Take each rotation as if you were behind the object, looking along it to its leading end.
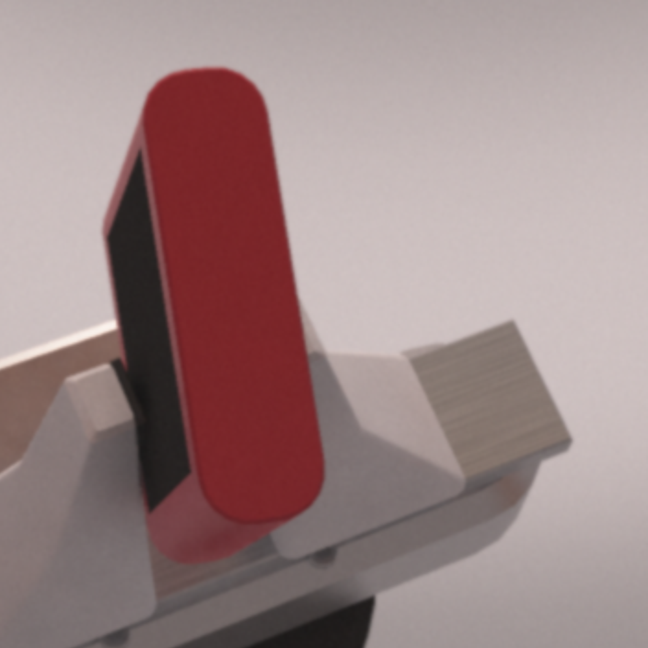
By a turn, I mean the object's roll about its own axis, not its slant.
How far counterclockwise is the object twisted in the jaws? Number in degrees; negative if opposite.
13
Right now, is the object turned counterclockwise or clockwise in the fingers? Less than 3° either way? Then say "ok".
Counterclockwise
